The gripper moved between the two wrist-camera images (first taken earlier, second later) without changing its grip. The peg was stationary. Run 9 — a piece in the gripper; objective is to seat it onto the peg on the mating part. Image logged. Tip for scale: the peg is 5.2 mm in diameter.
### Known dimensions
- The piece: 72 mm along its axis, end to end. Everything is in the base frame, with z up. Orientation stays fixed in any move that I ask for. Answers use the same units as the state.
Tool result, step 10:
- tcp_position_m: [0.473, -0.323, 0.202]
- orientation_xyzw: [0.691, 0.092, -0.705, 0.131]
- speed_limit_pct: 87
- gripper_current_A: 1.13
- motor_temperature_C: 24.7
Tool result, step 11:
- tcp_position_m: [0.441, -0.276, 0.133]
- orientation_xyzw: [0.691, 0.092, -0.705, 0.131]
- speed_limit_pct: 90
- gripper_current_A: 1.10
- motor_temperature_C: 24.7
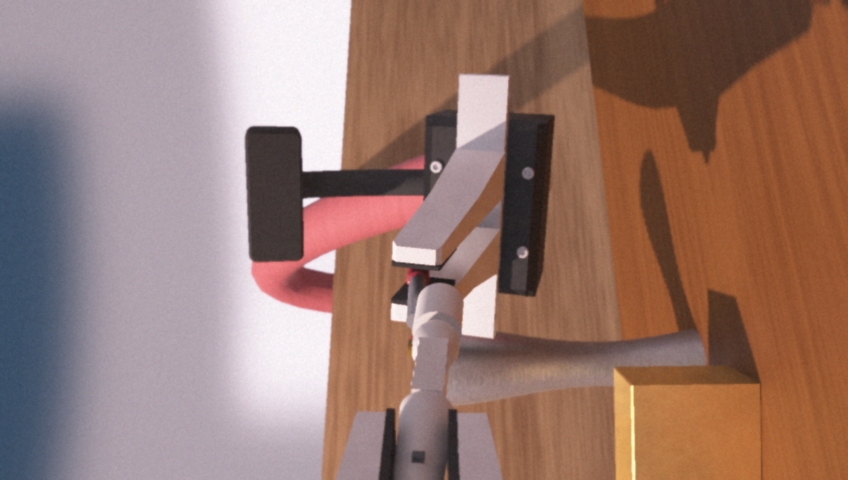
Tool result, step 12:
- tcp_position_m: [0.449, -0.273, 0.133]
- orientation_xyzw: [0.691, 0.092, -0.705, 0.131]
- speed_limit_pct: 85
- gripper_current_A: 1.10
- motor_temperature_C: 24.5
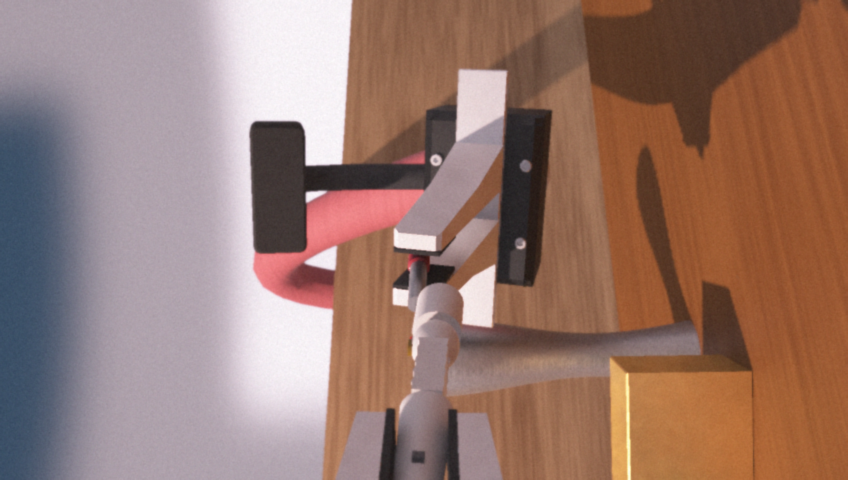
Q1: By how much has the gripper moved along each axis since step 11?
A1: [0.008, 0.003, 0.000]
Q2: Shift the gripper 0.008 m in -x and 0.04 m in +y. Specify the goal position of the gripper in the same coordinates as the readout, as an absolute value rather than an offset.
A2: [0.441, -0.233, 0.133]
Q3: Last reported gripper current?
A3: 1.10 A
